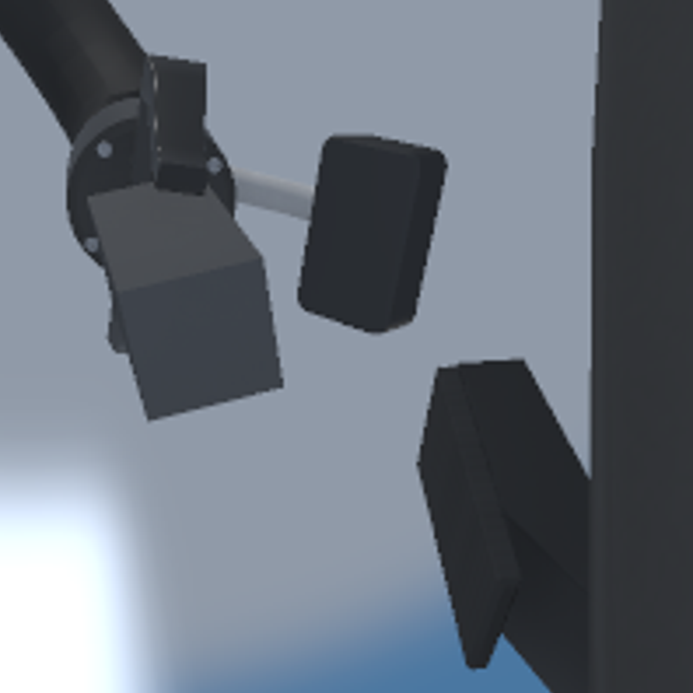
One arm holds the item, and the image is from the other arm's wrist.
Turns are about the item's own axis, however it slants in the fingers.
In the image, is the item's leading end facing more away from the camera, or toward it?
Toward
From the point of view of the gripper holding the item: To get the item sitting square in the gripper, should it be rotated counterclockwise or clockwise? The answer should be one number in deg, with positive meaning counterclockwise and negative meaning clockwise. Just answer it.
20
